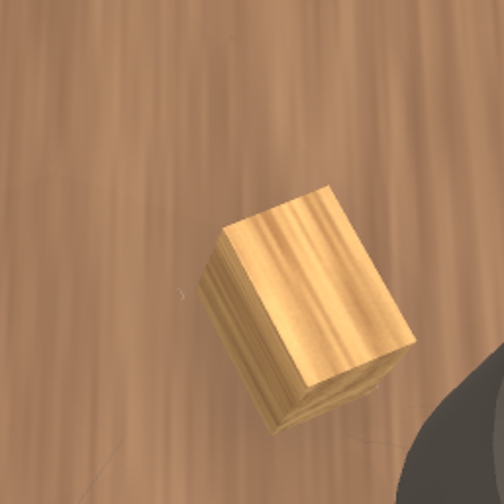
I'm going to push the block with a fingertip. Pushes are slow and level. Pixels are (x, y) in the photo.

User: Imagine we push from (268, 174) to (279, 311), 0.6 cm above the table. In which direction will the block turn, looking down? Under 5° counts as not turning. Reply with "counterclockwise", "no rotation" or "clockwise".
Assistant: no rotation
